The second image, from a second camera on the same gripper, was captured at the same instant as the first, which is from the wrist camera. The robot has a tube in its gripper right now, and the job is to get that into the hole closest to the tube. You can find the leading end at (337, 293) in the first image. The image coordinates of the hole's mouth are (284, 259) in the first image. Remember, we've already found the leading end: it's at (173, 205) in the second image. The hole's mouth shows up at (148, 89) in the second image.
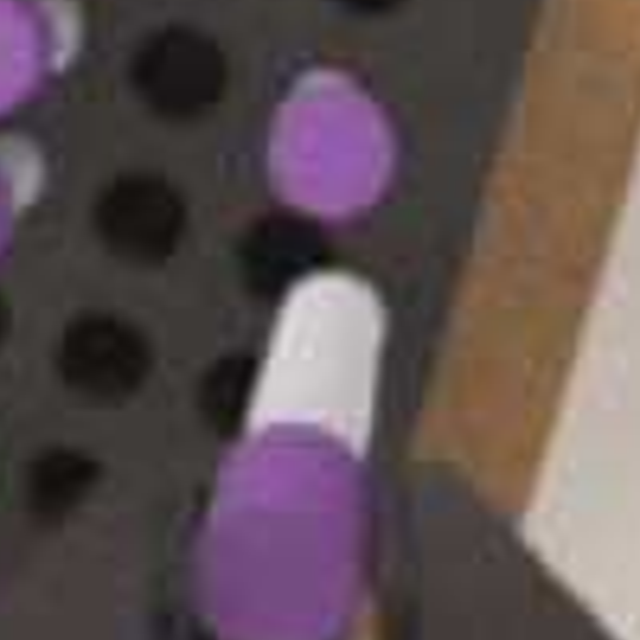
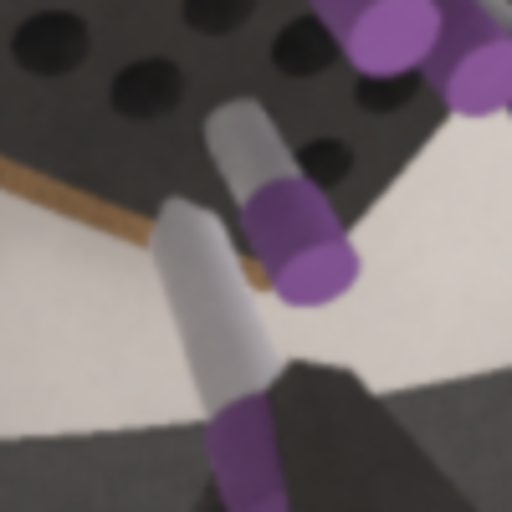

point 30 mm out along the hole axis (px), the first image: (281, 319)
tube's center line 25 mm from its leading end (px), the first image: (317, 386)
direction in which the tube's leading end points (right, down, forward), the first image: [0.10, -0.16, 0.98]
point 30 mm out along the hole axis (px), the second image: (209, 219)
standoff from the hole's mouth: 20 mm
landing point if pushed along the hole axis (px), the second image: (136, 120)
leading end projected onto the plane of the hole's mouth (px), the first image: (334, 256)

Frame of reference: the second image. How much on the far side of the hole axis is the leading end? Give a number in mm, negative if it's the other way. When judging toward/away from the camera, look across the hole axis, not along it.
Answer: 4

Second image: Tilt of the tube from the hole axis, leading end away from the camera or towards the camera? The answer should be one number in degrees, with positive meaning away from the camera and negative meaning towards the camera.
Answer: 8.0

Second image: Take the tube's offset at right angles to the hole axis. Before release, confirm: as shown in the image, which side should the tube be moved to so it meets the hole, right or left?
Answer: Right

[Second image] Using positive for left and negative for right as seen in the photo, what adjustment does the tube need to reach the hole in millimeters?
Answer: -3 mm

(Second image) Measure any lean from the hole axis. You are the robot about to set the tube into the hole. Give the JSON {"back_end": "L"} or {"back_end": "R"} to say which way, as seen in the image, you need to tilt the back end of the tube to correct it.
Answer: {"back_end": "R"}

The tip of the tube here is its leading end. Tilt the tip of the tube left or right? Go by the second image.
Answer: Left

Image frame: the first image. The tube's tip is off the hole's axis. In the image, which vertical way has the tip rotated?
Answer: Up

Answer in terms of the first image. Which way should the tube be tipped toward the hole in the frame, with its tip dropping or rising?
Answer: dropping
